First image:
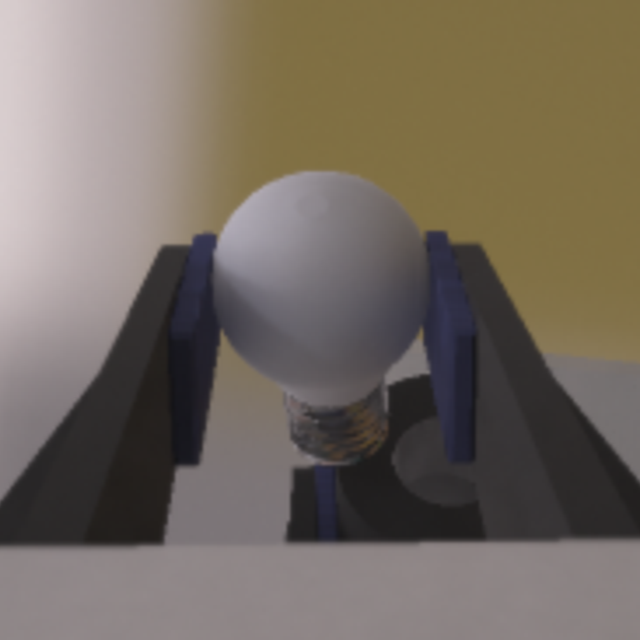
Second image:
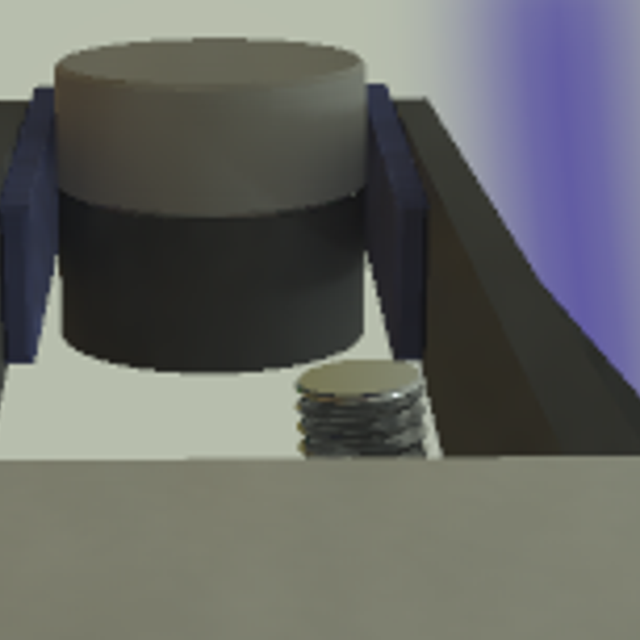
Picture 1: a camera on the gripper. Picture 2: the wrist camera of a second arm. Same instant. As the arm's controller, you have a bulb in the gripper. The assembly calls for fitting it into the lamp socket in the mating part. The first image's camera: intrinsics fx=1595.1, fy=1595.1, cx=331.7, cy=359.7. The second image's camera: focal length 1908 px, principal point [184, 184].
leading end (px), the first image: [339, 428]
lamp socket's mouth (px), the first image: [449, 459]
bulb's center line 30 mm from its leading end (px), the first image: [318, 256]
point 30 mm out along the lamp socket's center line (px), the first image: [465, 288]
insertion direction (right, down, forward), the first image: [0.00, 0.64, 0.76]
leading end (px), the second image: [358, 376]
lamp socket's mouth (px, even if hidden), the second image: [212, 327]
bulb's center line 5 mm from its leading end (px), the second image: [362, 429]
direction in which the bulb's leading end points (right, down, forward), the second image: [-0.09, -0.98, -0.19]
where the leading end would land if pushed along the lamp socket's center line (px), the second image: [359, 322]
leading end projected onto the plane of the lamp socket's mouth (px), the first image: [338, 454]

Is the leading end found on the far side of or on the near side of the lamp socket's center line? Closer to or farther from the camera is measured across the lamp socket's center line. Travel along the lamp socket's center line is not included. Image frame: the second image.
far side

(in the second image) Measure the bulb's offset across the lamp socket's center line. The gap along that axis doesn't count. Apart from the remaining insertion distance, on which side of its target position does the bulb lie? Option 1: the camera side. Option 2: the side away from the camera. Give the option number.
2

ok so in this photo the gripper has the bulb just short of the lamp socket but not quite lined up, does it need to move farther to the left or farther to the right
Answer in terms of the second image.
farther to the left

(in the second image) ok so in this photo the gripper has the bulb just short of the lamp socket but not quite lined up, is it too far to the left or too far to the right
too far to the right

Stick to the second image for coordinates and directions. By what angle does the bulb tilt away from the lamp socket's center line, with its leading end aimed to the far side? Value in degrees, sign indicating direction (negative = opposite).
1

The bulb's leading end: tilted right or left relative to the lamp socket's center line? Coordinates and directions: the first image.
right

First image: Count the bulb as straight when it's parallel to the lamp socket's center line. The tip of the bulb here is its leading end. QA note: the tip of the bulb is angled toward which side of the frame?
Right
